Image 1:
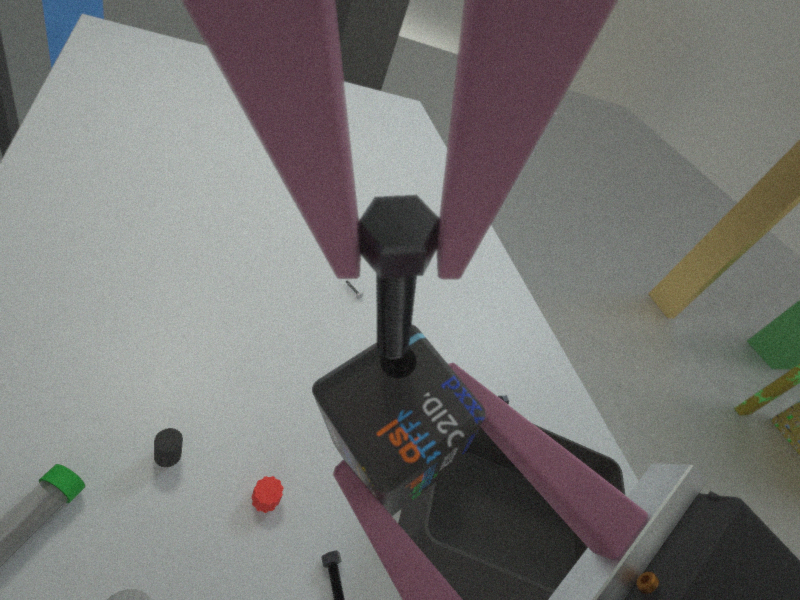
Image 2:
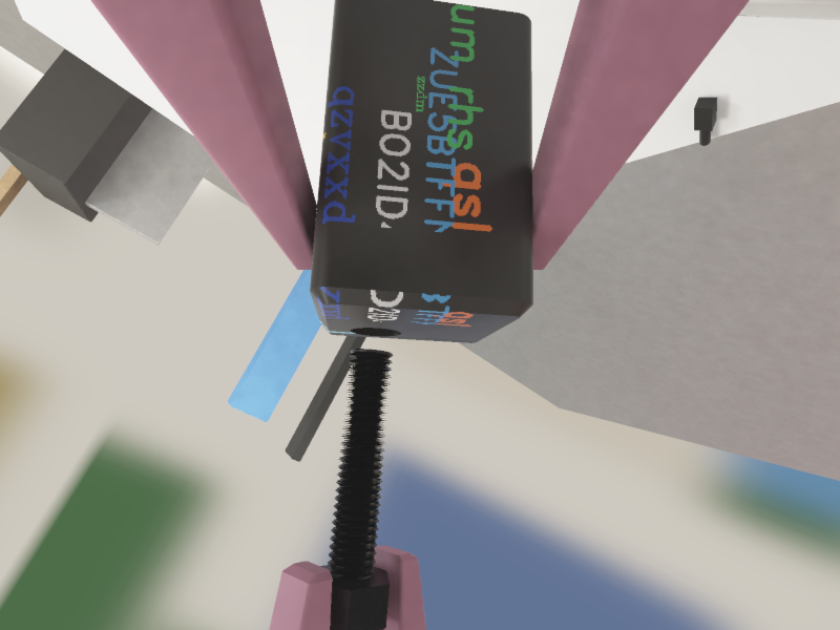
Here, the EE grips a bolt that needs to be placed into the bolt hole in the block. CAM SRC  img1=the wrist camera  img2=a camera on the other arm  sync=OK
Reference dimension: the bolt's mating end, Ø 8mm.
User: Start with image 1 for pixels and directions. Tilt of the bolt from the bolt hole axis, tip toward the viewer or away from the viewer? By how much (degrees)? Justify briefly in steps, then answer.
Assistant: Tip at [392, 345]
30 mm back along its center line: [396, 272]
If it were straight, that would be at [393, 276]
The difference has a component of 3.8 px away from the viewer
At about 4.44 px/mm, that's 3.8 / 4.44 = 0.9 mm
Its tail end leans asin(0.9 / 30) = 2° that way, so its tip points toward the viewer
Answer: Toward, 2 degrees
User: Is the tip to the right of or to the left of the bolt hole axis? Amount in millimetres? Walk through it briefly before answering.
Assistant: Tip at [392, 345], bolt hole at [398, 361]
Gap along the axis ≈ 3.1 mm
Pushed straight in, it lands at [392, 350]
Its miss has a component of 5.8 px to the left
Scale that way ≈ 4.08 px/mm
Offset = 5.8 / 4.08 = 1.4 mm
Answer: Left, 1.4 mm
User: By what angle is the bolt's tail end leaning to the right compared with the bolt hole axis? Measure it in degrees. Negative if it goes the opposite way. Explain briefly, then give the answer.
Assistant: Tip at [392, 345]
30 mm back along its center line: [396, 272]
If it were straight, that would be at [393, 276]
The difference has a component of 3.7 px to the right
At about 5.34 px/mm, that's 3.7 / 5.34 = 0.7 mm
Its tail end leans asin(0.7 / 30) = 1° that way, so its tip points to the left
Answer: 1
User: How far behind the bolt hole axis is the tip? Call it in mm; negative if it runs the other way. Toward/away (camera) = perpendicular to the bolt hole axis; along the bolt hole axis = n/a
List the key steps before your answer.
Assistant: Image 1: tip at [392, 345], bolt hole at [398, 361]
Image 2: tip at [371, 351], bolt hole at [376, 332]
Let g be the gap along the axis, d the offset away from image 1's camera, and s the offset to the right in image 1
s ≈ -1.4 mm
In image 1 it looks 3.7 mm out along the axis: 0.4 g + 0.92 d + 0.01 s = 3.7
In image 2 it looks 3.5 mm out along the axis: 0.99 g + 0.12 d - 0.1 s = 3.5
Solving: g = 3.1 mm, d = 2.7 mm
Answer: 2.7
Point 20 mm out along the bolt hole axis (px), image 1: [399, 322]
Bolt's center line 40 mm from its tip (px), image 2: [348, 593]
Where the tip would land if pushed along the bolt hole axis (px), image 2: [372, 334]
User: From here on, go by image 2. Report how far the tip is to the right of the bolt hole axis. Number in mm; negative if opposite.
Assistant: -0.6
